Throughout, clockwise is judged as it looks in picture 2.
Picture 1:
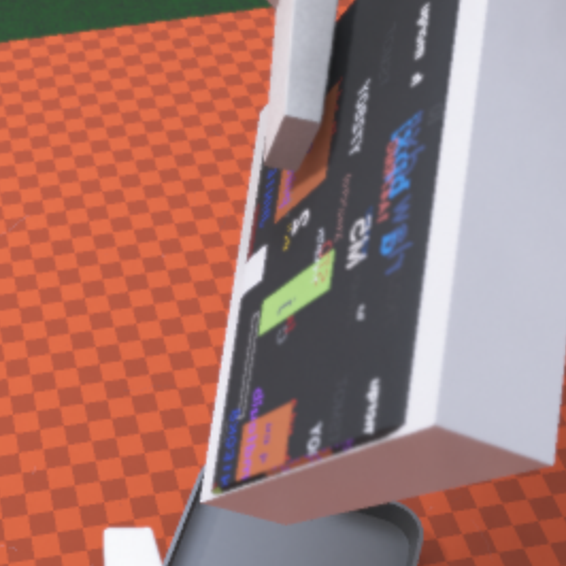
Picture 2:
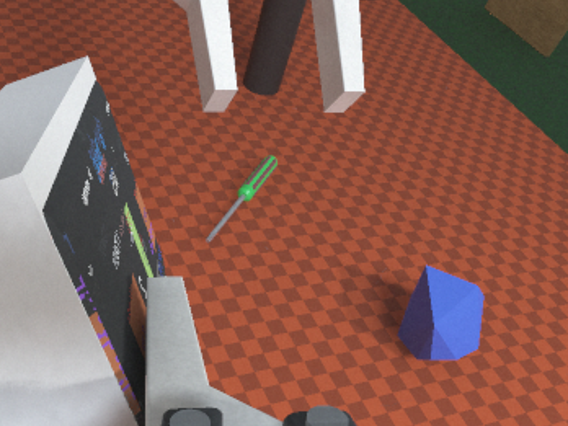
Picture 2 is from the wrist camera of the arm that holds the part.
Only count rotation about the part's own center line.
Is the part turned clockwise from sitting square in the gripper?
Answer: no
